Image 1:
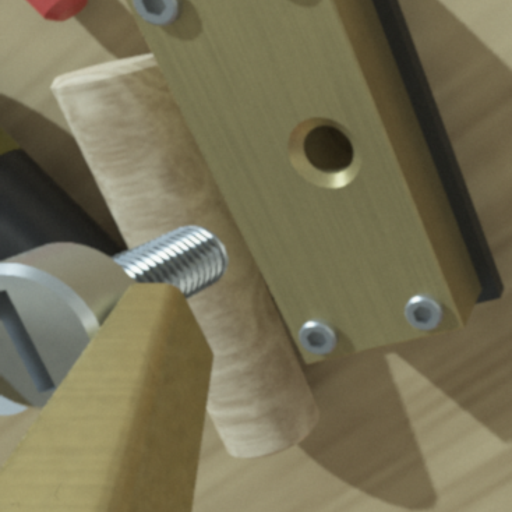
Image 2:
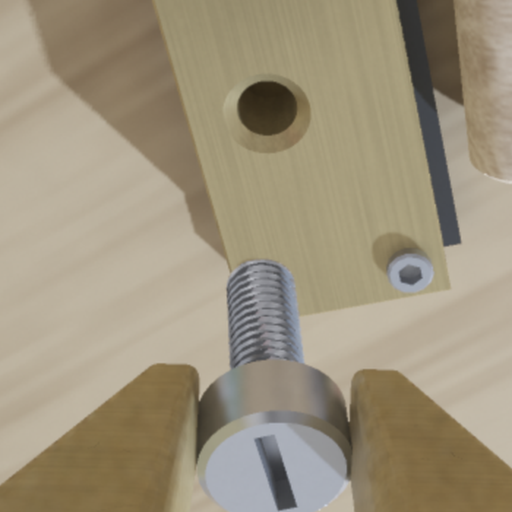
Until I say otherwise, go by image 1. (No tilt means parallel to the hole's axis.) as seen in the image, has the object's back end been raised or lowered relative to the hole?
it's been raised.
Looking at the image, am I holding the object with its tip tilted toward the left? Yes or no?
No
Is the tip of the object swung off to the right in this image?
Yes.
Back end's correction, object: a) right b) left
a
